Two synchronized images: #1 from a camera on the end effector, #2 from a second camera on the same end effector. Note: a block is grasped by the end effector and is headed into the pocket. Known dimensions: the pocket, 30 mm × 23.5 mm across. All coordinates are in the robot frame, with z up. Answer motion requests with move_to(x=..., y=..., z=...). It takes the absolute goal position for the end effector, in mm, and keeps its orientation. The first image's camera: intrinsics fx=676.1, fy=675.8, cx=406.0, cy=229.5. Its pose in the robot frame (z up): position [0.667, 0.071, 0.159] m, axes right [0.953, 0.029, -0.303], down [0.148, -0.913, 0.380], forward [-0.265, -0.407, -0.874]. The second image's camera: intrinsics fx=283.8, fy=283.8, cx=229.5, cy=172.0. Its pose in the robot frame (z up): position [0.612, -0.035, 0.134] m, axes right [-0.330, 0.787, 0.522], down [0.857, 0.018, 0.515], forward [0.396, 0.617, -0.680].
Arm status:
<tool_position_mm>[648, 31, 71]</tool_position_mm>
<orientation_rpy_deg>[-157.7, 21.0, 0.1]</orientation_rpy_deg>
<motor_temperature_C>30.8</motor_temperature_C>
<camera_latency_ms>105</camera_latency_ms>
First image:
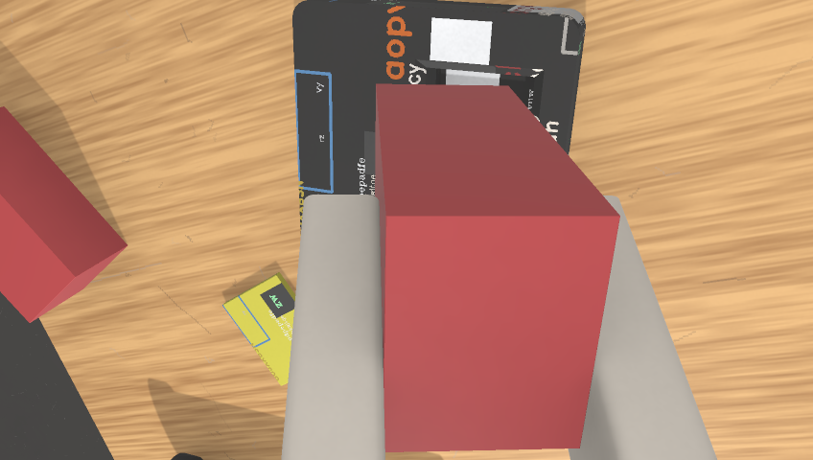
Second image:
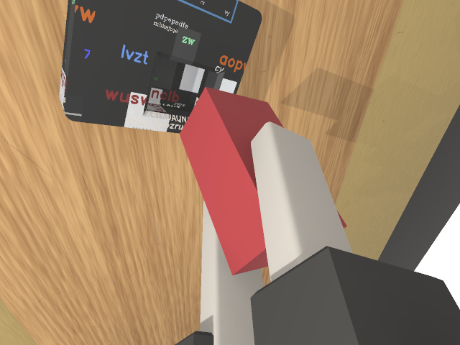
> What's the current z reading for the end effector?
71

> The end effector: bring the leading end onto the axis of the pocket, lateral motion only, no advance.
move_to(x=648, y=27, z=71)

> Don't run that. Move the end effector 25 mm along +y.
move_to(x=648, y=56, z=71)
